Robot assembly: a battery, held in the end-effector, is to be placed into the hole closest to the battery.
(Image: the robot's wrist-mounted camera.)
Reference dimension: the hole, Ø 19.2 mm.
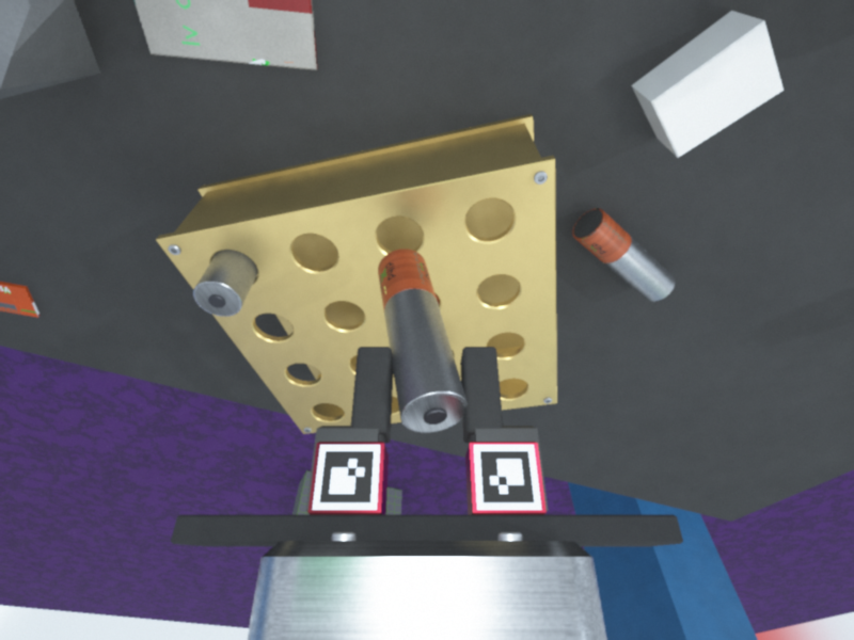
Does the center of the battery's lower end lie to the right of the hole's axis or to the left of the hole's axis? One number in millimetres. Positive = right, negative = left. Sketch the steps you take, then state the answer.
Leading end at (402,268), hole at (399,238)
Gap along the axis ≈ 19.2 mm
Pushed straight in, it lands at (404,240)
Its miss has a component of 4.7 px right
Scale that way ≈ 2.47 px/mm
Offset = 4.7 / 2.47 = 1.9 mm
Final answer: +1.9

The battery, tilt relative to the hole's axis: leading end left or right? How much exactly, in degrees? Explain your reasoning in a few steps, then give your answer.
Leading end at (402,268)
50 mm back along its center line: (425,371)
If it were straight, that would be at (394,372)
The difference has a component of 30.2 px right
At about 3.45 px/mm, that's 30.2 / 3.45 = 8.8 mm
Its tail end leans asin(8.8 / 50) = 10° that way, so its leading end points left
Final answer: 10° left

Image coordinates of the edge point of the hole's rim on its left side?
(375,236)

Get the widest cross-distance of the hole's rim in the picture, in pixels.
47

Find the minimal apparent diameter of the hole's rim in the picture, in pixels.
40

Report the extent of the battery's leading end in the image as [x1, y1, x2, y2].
[377, 248, 426, 287]

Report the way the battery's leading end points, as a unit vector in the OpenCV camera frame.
[-0.18, -0.68, 0.71]

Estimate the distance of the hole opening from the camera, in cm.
17.6 cm
